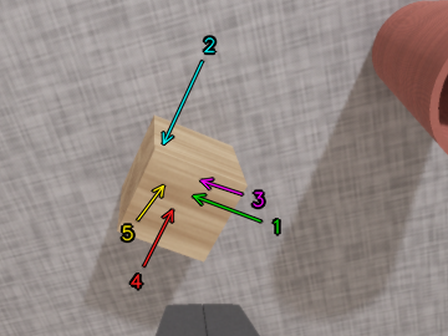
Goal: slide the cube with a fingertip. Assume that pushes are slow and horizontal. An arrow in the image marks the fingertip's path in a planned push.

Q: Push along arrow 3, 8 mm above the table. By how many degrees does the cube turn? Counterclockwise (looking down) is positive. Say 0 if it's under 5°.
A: 0
